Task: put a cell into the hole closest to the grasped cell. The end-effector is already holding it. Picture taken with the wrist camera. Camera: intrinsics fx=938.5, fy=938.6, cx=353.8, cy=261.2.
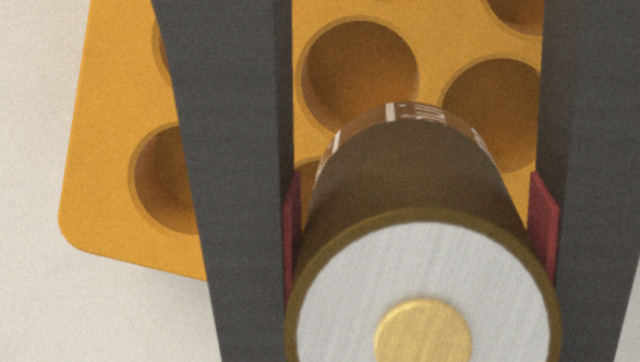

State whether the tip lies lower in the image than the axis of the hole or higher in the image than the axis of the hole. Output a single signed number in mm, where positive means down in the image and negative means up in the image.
+0.5
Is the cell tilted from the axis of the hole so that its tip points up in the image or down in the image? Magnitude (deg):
0°
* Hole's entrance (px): (360, 82)
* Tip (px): (405, 191)
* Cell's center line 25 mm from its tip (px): (412, 250)
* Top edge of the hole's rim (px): (360, 21)
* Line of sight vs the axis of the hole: 10°
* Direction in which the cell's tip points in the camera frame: [0.02, -0.35, 0.94]
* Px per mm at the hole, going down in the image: 4.4
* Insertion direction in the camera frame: [0.02, -0.35, 0.94]
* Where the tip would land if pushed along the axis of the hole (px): (394, 84)
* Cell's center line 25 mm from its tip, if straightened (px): (412, 250)
